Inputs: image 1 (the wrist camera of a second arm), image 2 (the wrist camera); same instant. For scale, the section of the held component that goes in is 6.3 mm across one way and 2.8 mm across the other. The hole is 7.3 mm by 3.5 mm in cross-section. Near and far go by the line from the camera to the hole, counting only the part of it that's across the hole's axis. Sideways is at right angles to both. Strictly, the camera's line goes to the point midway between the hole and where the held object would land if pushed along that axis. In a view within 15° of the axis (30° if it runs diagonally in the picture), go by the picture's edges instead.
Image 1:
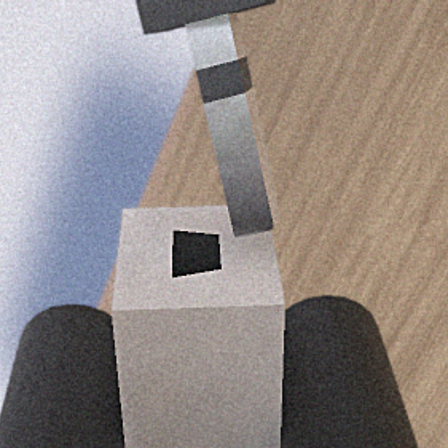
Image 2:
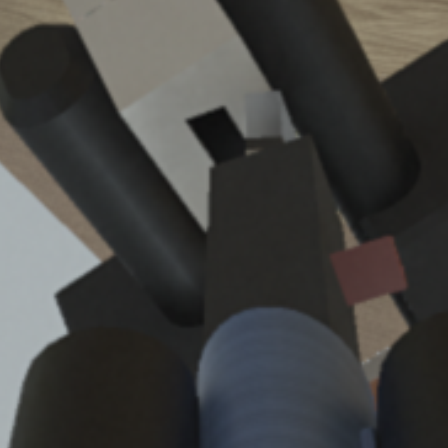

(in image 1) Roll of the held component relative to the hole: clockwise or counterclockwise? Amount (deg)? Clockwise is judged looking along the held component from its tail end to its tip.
Clockwise, 9 deg
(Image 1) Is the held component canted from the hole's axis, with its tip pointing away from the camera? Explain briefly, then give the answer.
If it were straight, the held component would be seen about 63° from end-on
It's seen about 79° from end-on
Its tail end leans 79 - 63 = 16° away from the camera, so its tip points towards the camera
So: No
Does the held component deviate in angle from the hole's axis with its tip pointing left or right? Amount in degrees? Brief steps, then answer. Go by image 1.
Tip at [259, 225]
10 mm back along its center line: [227, 85]
If it were straight, that would be at [260, 89]
The difference has a component of 32.0 px left
At about 14.81 px/mm, that's 32.0 / 14.81 = 2.2 mm
Its tail end leans asin(2.2 / 10) = 13° that way, so its tip points right
So: Right, 13 deg
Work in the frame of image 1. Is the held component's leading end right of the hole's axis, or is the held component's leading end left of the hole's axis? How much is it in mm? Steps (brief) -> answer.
Tip at [259, 225], hole at [196, 252]
Gap along the axis ≈ 1.9 mm
Pushed straight in, it lands at [258, 249]
Its miss has a component of 62.4 px right
Scale that way ≈ 13.52 px/mm
Offset = 62.4 / 13.52 = 4.6 mm
So: Right, 4.6 mm
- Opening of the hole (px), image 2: [221, 138]
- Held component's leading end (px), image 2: [273, 119]
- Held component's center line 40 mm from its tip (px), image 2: [287, 382]
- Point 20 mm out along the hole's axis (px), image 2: [300, 274]
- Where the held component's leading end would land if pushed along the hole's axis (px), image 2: [265, 108]
